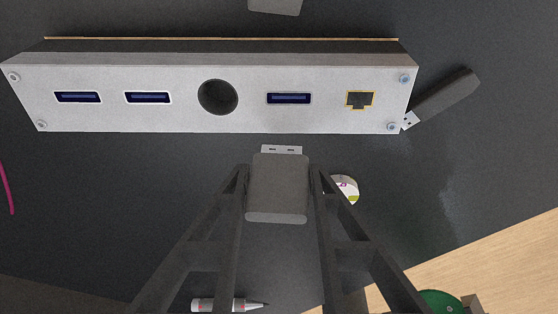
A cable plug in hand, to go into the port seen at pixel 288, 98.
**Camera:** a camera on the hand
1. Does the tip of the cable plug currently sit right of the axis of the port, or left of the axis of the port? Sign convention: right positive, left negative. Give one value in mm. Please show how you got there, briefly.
Tip at [281, 148], port at [288, 98]
Gap along the axis ≈ 8.5 mm
Pushed straight in, it lands at [282, 139]
Its miss has a component of 6.9 px left
Scale that way ≈ 1.97 px/mm
Offset = 6.9 / 1.97 = 3.5 mm
So: -3.5
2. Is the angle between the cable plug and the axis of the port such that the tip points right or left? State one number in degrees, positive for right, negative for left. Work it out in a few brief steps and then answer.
Tip at [281, 148]
30 mm back along its center line: [277, 195]
If it were straight, that would be at [281, 190]
The difference has a component of 4.0 px left
At about 2.3 px/mm, that's 4.0 / 2.3 = 1.7 mm
Its tail end leans asin(1.7 / 30) = 3° that way, so its tip points right
So: 3
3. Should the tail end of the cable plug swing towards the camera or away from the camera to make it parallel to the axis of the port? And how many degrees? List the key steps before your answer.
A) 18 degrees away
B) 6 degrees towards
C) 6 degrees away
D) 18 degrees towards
If it were straight, the cable plug would be seen about 37° from end-on
It's seen about 43° from end-on
Its tail end leans 43 - 37 = 6° away from the camera, so its tip points towards the camera
So: B
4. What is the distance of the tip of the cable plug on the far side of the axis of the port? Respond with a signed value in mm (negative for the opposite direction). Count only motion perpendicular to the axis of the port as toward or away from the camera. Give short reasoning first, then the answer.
Tip at [281, 148], port at [288, 98]
Gap along the axis ≈ 8.5 mm
Pushed straight in, it lands at [282, 139]
Its miss has a component of 40.6 px away from the camera
Scale that way ≈ 1.7 px/mm
Offset = 40.6 / 1.7 = 23.9 mm
So: 23.9
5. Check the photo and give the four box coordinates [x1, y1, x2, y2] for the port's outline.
[266, 92, 311, 103]
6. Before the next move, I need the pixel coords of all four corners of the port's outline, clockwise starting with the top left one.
[266, 92], [311, 92], [310, 103], [266, 103]
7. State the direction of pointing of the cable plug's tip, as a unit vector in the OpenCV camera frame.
[0.07, -0.70, 0.71]
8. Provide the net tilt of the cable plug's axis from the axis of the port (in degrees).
7 degrees
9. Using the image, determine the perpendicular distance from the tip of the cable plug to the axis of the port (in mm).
24.1 mm
